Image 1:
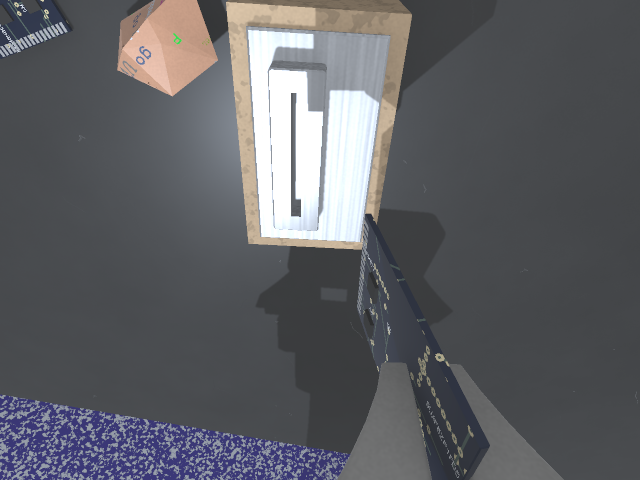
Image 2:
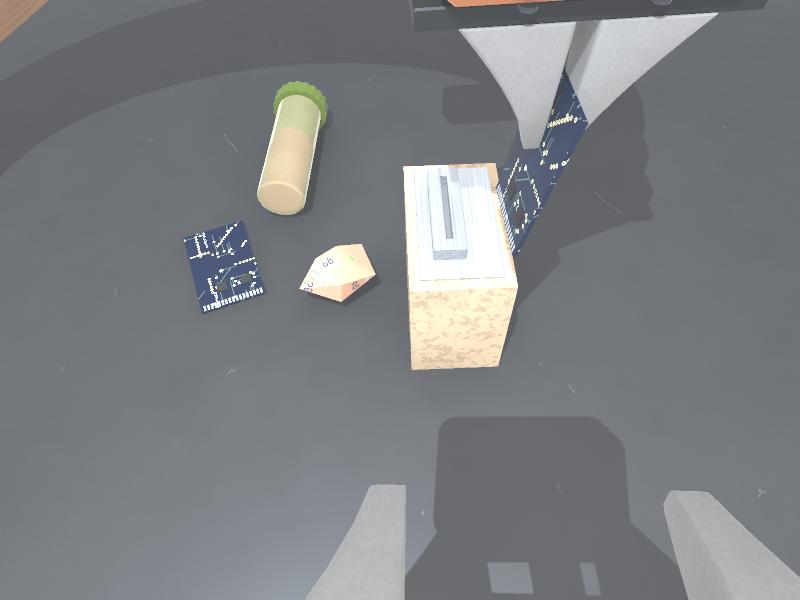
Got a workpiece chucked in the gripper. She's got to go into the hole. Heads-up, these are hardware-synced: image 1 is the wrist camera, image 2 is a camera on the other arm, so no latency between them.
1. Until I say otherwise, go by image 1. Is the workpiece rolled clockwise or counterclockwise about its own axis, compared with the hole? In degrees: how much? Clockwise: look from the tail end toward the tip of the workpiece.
2° counterclockwise
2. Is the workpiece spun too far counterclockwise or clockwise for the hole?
Counterclockwise
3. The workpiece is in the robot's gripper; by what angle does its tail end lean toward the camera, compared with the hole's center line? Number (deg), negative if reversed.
1
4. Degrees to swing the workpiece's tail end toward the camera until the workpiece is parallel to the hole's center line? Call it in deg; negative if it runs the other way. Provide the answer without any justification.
-1
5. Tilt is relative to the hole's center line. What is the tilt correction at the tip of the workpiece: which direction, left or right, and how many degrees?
Right, 12°
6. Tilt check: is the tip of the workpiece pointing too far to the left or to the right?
left
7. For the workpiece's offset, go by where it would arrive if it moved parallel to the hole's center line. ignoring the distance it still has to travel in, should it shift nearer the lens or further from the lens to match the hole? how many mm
nearer the lens, 24.9 mm
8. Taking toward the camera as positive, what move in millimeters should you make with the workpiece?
24.9 mm
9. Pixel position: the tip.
(363, 265)
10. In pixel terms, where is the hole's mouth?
(296, 161)
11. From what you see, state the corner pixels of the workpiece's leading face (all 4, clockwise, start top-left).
(364, 213), (370, 212), (361, 307), (356, 308)
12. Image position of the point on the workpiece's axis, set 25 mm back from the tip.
(391, 334)
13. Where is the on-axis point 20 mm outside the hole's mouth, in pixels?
(289, 200)
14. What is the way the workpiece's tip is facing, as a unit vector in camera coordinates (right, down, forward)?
[-0.20, -0.60, 0.77]
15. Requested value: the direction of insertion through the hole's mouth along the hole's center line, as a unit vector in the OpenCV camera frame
[0.02, -0.62, 0.78]
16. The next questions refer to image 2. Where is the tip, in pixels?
(505, 220)
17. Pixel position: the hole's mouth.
(446, 205)
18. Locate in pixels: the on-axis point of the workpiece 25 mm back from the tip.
(528, 171)
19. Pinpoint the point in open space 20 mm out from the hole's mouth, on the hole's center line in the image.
(448, 171)
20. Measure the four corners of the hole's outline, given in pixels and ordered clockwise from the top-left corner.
(439, 175), (446, 175), (453, 238), (446, 238)
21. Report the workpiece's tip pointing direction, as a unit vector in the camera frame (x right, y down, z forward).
[-0.19, 0.57, 0.80]
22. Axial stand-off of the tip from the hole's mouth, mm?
15.2 mm
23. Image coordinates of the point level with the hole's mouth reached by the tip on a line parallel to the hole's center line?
(500, 246)
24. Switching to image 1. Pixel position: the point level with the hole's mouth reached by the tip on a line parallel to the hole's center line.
(360, 232)
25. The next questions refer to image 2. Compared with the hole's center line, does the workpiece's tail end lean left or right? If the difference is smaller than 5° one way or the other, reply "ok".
Right
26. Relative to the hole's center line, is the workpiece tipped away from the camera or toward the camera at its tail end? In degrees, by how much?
4° away
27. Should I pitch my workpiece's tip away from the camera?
Yes.
